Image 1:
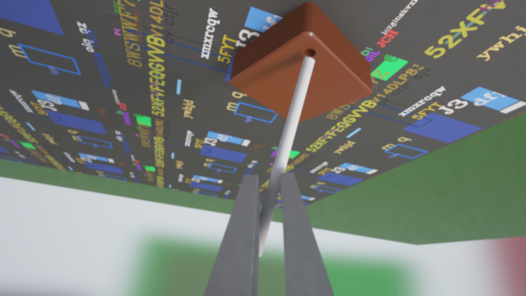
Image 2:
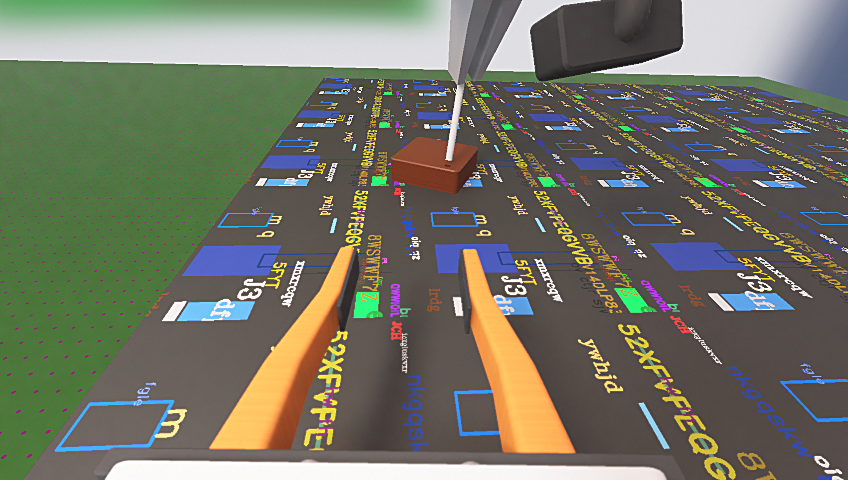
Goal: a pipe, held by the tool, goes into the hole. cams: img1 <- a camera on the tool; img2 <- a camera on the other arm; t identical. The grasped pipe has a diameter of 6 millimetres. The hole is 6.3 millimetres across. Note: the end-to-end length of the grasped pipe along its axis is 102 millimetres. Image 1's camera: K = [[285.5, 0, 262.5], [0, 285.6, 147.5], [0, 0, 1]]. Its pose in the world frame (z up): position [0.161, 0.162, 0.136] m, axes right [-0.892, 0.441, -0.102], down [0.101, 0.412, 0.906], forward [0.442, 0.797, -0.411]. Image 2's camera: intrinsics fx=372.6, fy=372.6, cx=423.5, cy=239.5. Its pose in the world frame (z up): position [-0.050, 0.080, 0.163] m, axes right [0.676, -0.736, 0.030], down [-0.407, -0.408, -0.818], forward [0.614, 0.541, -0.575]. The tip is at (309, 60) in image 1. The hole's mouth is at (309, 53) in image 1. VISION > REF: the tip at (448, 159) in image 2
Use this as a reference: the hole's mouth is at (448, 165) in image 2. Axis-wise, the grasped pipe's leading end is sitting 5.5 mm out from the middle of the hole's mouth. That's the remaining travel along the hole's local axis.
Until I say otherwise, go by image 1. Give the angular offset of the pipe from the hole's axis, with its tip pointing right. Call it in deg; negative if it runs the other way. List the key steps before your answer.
Tip at (309, 60)
50 mm back along its center line: (284, 147)
If it were straight, that would be at (305, 144)
The difference has a component of 20.9 px left
At about 2.1 px/mm, that's 20.9 / 2.1 = 10.0 mm
Its rear end leans asin(10.0 / 50) = 12° that way, so its tip points right
Answer: 12
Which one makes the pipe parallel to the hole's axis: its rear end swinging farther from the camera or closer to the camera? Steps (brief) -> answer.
If it were straight, the pipe would be seen about 48° from end-on
It's seen about 58° from end-on
Its rear end leans 58 - 48 = 10° farther from the camera, so its tip points closer to the camera
Answer: closer
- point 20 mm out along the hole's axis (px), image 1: (308, 83)
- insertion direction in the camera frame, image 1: [0.10, -0.91, 0.41]
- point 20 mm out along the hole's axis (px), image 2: (449, 144)
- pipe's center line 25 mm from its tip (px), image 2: (453, 131)
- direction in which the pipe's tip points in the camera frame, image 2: [-0.14, 0.92, 0.37]
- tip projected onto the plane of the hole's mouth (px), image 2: (448, 165)
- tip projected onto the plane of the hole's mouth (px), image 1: (309, 52)
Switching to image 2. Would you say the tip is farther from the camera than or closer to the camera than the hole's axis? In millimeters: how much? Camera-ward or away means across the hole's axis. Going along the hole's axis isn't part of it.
0.6 mm closer
